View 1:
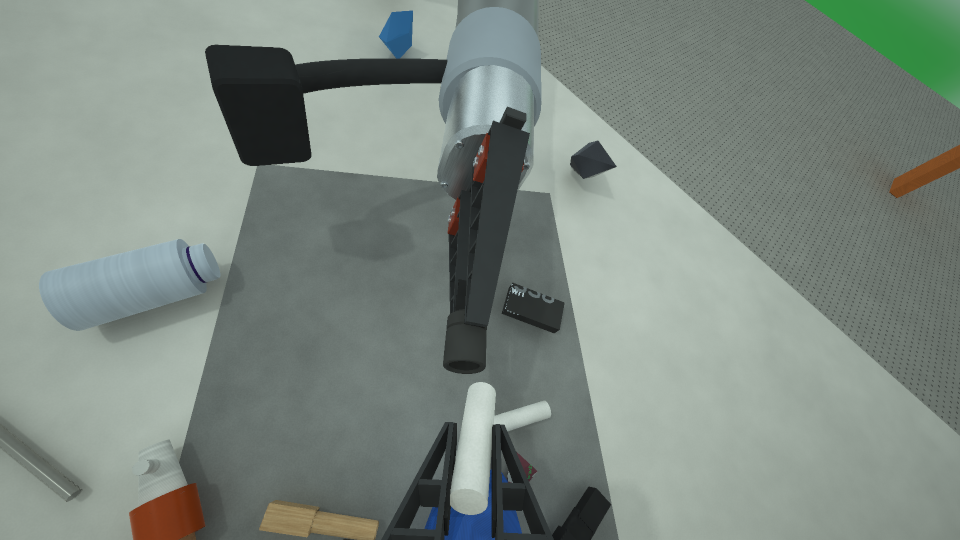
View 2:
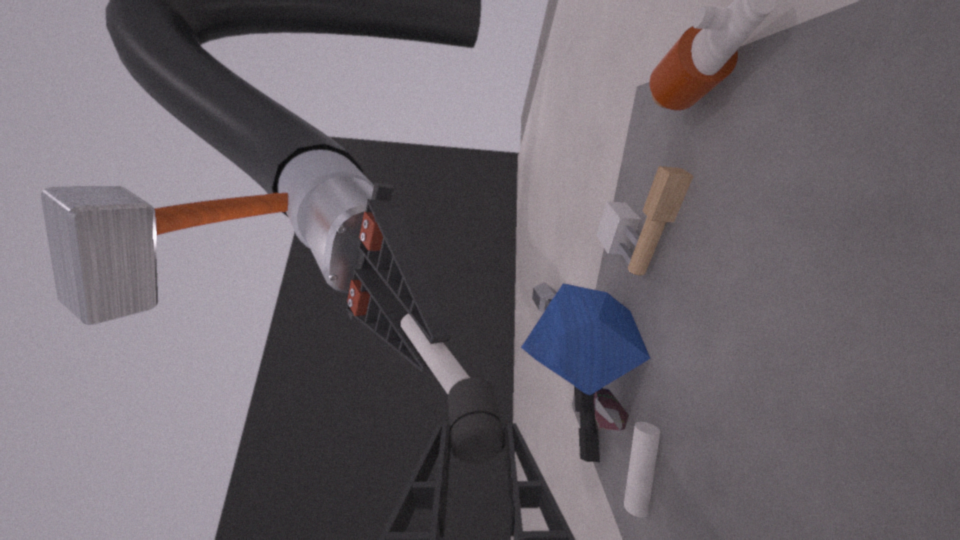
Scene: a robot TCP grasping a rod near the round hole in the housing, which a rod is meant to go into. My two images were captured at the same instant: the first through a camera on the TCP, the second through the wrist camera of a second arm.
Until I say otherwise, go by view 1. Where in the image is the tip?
[481, 393]
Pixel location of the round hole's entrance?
[464, 367]
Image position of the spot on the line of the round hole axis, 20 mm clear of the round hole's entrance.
[461, 416]
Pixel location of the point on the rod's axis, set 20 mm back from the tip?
[476, 433]
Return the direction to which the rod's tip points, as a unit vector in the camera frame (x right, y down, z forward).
[0.10, -0.39, 0.92]
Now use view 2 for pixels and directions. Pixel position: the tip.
[459, 386]
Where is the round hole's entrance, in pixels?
[471, 394]
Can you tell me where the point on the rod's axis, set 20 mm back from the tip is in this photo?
[435, 354]
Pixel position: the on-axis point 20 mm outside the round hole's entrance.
[466, 359]
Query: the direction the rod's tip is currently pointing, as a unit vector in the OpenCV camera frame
[0.59, 0.57, -0.57]
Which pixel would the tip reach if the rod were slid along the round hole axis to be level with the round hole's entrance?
[461, 407]
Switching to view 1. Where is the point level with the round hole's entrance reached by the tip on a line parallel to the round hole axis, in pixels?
[482, 366]
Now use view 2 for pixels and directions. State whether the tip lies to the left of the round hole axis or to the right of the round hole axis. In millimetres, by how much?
4 mm left
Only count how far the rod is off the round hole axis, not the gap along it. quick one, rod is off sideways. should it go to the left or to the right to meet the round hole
to the right
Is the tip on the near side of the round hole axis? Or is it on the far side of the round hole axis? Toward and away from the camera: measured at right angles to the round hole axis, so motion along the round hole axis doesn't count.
far side
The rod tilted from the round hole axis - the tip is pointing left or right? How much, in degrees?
28° right
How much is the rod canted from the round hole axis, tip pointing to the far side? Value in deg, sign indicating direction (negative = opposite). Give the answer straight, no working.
18
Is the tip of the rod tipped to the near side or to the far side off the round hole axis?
far side
